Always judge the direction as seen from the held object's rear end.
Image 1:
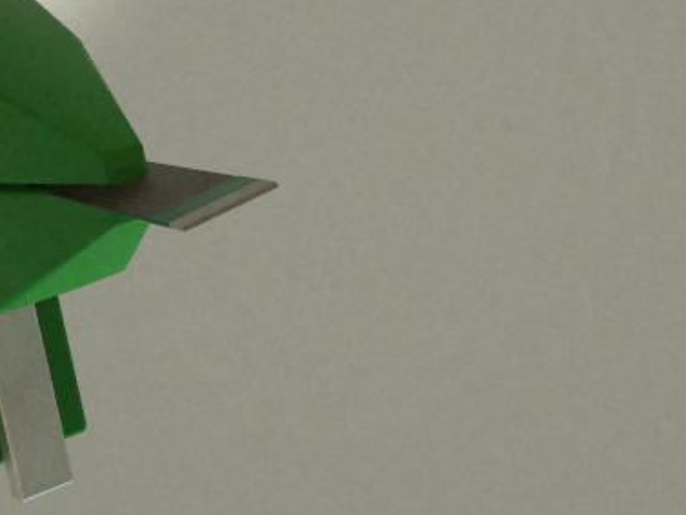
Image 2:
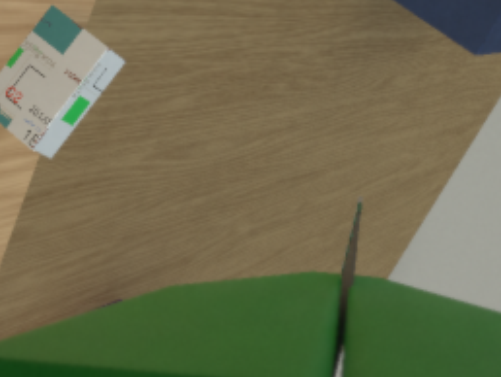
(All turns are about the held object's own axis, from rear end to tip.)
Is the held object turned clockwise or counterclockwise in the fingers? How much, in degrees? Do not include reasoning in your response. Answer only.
Clockwise, 8.2°
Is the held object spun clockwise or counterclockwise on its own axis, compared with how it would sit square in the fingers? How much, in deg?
Clockwise, 8.2°
